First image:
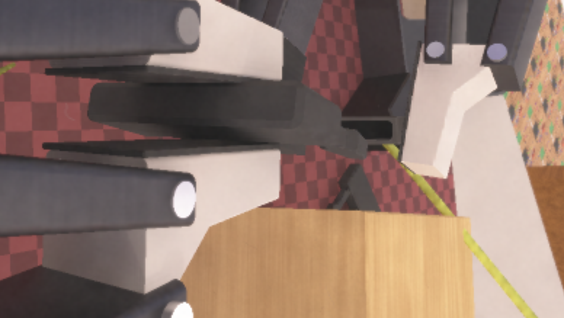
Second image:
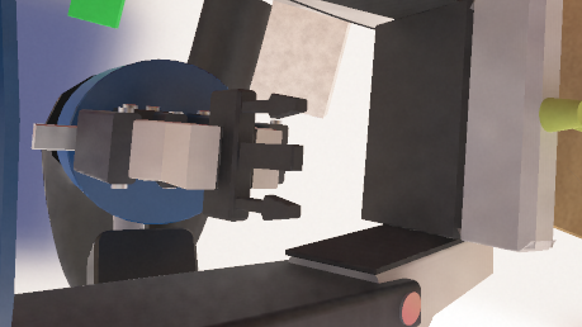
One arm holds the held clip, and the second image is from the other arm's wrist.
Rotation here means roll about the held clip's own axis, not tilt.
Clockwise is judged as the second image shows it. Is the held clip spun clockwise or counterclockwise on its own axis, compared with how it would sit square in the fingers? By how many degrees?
0°
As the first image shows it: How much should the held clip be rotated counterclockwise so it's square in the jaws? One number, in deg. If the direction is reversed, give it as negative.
0
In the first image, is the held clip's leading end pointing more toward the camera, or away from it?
Away
